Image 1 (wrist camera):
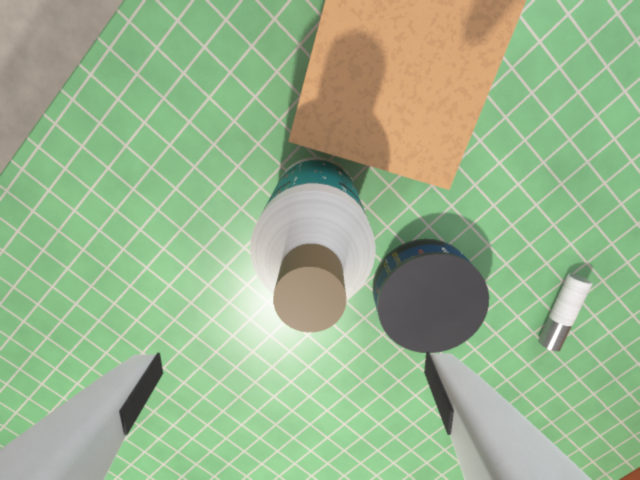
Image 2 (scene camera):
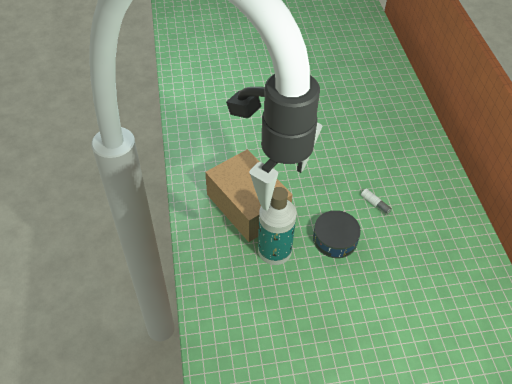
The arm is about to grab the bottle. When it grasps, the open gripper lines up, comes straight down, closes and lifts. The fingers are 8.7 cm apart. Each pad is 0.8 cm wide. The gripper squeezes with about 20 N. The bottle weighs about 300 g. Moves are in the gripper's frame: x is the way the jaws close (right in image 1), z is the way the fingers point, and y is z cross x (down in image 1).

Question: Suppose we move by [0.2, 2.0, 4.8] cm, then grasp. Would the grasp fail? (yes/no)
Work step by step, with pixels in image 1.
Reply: Open fingertips: [210, 335] and [399, 334]
Their height above the table: 14.8 cm
Way in: clear.
Between the pads: nothing. They close 1.2 cm to the side of it.
Answer: yes
